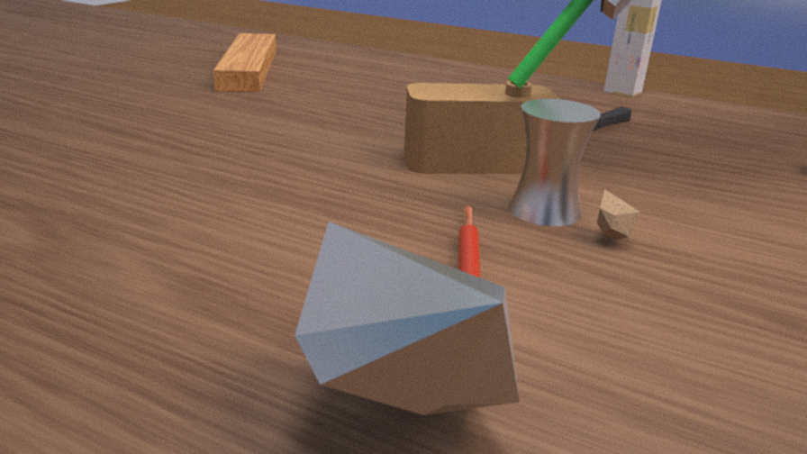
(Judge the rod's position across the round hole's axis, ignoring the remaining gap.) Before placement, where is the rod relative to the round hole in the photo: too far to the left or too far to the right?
It's too far to the left.
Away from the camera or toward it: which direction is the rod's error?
Toward the camera.
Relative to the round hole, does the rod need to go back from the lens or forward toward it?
Back from the lens, 13.3 mm.
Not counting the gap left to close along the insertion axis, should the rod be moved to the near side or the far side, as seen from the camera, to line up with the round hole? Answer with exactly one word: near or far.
far
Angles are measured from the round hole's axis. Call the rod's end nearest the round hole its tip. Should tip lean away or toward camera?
away
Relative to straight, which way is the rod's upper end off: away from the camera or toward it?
Its upper end is off away from the camera.
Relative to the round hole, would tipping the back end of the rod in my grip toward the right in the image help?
No
